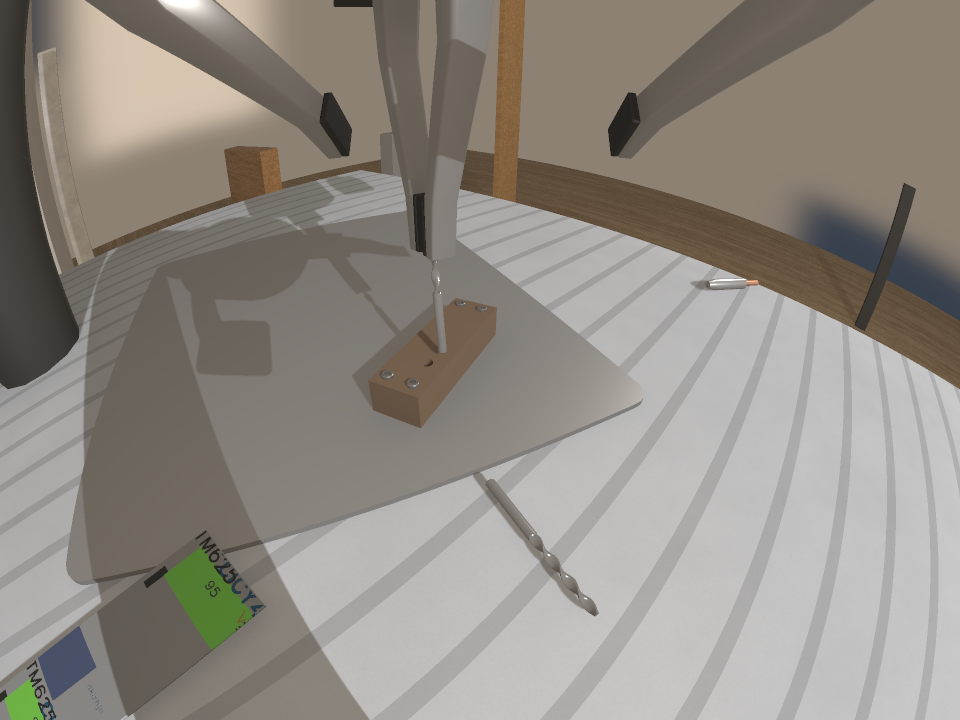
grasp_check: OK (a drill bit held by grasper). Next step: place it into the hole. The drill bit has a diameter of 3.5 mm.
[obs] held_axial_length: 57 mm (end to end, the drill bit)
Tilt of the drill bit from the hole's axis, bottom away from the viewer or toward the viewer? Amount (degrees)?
toward, 7°
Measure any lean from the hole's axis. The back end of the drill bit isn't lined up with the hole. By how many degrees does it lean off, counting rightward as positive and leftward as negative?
-3°
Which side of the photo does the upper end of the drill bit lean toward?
The left.
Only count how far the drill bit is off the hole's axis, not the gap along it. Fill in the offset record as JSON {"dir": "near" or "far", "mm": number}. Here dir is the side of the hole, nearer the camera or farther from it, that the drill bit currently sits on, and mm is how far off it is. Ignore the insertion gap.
{"dir": "far", "mm": 3.3}
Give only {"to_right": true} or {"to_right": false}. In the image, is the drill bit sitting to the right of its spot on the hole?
{"to_right": true}
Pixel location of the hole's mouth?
(426, 362)
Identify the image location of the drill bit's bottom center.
(442, 351)
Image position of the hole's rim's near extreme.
(427, 366)
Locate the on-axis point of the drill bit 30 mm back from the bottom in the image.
(435, 281)
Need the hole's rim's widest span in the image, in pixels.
13 px
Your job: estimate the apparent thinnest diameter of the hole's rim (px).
7 px
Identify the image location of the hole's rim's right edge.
(433, 362)
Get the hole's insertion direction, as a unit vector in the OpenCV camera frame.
[-0.03, 0.81, 0.59]
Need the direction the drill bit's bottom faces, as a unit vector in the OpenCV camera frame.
[0.05, 0.87, 0.49]
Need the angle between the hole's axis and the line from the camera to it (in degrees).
54°
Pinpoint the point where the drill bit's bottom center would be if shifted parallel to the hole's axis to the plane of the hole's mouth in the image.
(442, 357)
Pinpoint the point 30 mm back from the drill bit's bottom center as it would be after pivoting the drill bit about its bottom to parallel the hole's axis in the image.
(441, 284)
